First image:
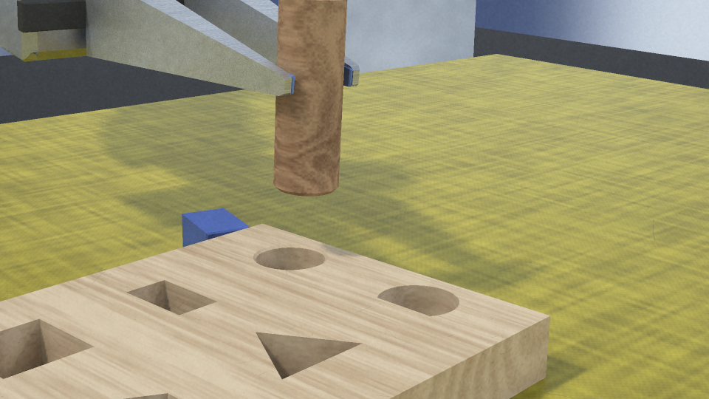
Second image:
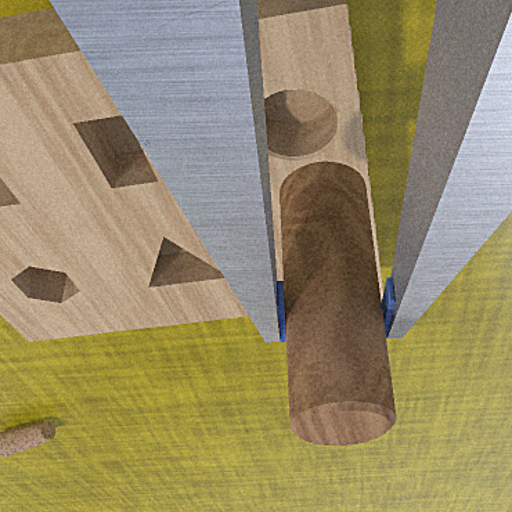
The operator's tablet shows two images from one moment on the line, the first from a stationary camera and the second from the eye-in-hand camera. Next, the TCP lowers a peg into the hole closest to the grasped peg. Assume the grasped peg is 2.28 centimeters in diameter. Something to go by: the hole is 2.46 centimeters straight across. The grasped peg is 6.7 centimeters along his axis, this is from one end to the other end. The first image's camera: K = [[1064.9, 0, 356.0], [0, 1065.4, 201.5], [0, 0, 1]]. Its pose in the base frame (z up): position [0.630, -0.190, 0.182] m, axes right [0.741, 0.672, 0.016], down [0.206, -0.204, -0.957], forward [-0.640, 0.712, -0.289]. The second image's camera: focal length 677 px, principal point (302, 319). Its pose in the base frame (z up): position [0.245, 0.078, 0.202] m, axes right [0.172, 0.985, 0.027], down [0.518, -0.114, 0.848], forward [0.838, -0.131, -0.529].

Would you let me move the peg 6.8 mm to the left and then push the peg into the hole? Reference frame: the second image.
Yes. It's already straight, so go ahead.

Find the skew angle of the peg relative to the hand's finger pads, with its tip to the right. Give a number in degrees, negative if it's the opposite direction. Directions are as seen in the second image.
-1
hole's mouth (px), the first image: (290, 256)
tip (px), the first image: (305, 187)
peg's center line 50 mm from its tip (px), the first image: (311, 45)
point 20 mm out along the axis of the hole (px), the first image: (290, 202)
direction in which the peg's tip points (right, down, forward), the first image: [-0.05, 0.96, 0.29]
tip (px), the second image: (322, 188)
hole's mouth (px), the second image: (294, 126)
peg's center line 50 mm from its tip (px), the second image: (337, 356)
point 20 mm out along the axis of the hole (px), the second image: (296, 178)
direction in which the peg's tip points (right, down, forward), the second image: [-0.05, -0.86, 0.51]
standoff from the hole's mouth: 24.0 mm
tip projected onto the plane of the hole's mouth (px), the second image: (318, 125)
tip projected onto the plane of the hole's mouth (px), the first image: (305, 252)

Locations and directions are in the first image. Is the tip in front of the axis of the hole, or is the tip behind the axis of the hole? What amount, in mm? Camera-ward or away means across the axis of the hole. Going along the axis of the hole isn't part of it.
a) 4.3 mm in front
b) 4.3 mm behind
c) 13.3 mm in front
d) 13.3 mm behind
b

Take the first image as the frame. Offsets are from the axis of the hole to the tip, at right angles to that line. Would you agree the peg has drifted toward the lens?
No
